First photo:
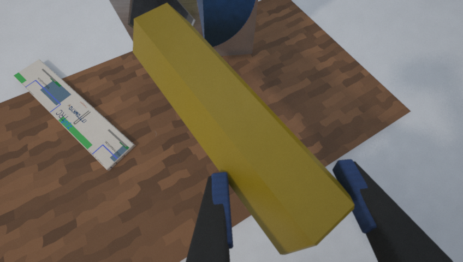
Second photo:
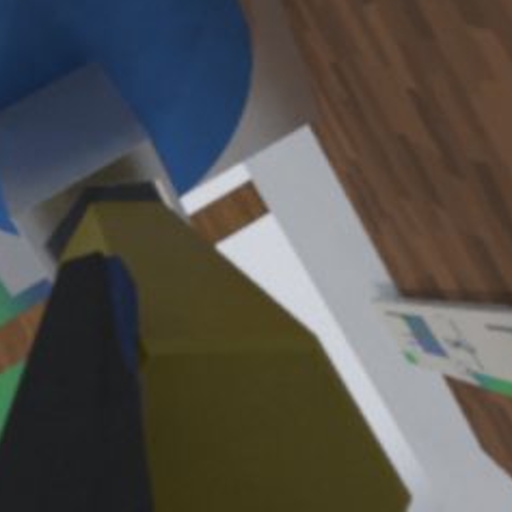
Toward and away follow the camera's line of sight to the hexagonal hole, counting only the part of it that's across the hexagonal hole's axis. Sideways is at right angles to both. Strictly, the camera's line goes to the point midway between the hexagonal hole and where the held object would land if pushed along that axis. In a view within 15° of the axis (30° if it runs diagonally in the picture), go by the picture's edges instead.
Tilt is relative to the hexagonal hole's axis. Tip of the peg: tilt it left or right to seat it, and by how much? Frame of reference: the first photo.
Right by 30°
